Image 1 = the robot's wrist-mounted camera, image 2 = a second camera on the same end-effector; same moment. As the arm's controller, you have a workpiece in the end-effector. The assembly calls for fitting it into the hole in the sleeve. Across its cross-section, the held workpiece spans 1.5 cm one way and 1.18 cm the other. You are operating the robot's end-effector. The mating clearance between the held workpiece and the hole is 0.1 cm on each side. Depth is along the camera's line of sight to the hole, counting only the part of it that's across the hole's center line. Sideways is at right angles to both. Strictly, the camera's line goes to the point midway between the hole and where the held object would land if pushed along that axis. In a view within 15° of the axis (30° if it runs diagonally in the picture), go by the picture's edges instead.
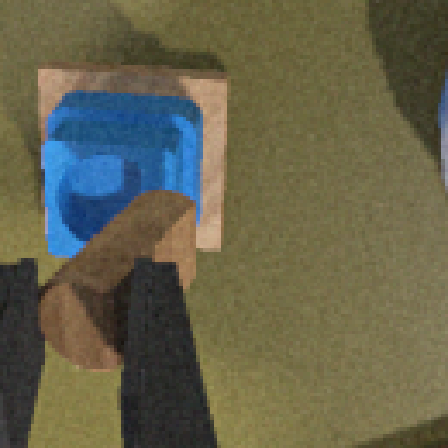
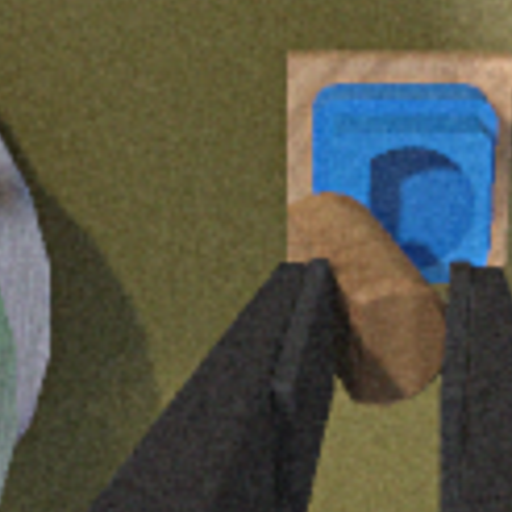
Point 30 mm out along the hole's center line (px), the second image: (433, 305)
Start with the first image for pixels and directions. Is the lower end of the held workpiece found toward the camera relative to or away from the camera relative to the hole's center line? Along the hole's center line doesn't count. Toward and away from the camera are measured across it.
Toward
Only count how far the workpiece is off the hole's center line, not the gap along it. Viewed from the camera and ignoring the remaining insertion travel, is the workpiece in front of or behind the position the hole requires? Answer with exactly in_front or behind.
in_front
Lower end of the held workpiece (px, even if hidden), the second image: (319, 245)
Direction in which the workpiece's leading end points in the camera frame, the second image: [-0.39, -0.45, 0.80]
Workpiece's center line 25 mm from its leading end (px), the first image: (96, 311)
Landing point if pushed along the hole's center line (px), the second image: (317, 219)
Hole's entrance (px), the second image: (409, 209)
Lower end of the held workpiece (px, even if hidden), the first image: (172, 232)
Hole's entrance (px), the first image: (108, 204)
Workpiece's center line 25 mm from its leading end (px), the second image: (380, 332)
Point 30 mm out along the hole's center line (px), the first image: (59, 302)
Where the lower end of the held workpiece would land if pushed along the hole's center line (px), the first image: (183, 204)
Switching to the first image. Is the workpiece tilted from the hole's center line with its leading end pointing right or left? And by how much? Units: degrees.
Right, 13 degrees
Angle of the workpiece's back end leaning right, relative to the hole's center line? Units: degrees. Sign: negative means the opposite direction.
-13
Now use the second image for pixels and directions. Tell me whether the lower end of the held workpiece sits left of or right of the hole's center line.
Left
